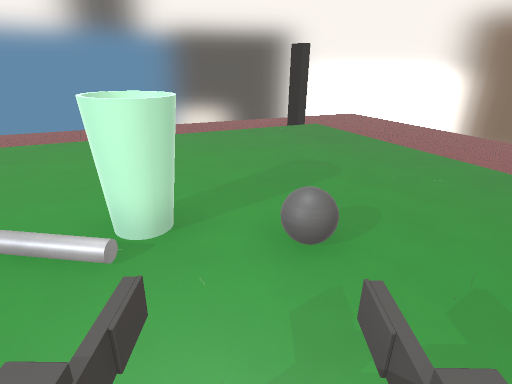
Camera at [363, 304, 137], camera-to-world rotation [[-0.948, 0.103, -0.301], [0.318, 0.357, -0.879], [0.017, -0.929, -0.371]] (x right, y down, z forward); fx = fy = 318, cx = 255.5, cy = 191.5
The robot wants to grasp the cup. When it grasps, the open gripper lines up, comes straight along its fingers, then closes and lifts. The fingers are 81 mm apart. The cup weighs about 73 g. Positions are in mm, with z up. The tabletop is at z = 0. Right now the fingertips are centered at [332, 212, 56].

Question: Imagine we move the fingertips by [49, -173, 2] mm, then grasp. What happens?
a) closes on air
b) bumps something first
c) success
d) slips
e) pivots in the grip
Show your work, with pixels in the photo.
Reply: Open fingertips: [79, 167] and [179, 169]
Their height above the table: 58 mm
Way in: clear.
The fingers overlap it by 20 mm from their tips.
Width at the pads: 57 mm
Once gripped, the pads press on it about 20° from head-on.
Weight: about 73 g
Center of mass: [137, 166]
The pads can hold that.
Answer: c
